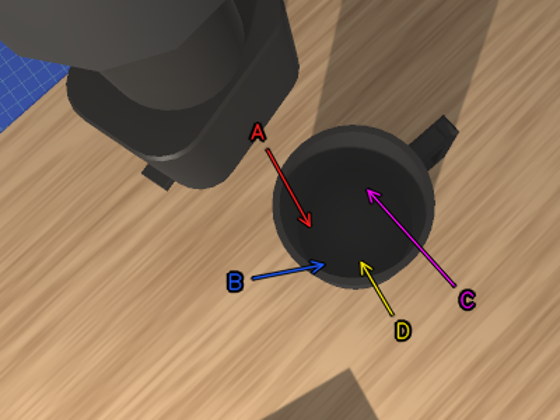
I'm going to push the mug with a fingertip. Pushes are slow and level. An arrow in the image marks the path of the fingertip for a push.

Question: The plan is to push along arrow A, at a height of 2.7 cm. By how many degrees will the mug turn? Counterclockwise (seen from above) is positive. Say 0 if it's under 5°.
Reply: 20
